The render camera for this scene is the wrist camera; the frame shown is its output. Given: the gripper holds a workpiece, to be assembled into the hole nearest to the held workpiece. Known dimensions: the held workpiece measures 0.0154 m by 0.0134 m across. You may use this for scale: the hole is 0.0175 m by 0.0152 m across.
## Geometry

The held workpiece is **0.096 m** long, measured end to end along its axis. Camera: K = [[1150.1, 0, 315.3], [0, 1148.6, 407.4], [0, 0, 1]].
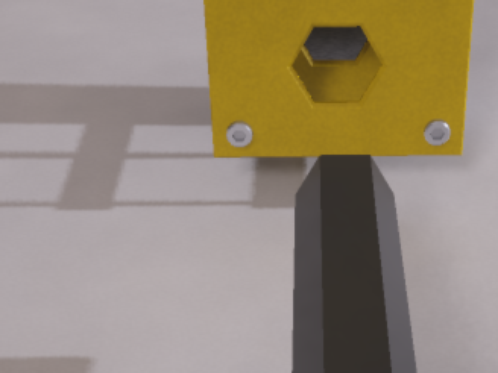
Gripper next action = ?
It's lined up and straight, so guide it straight in.
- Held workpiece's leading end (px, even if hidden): (344,192)
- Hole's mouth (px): (337,66)
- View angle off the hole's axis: 21°
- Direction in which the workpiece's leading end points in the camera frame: [-0.01, -0.61, 0.79]
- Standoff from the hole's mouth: 52.0 mm
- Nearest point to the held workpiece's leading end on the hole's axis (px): (344,192)
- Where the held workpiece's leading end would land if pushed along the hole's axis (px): (337,66)
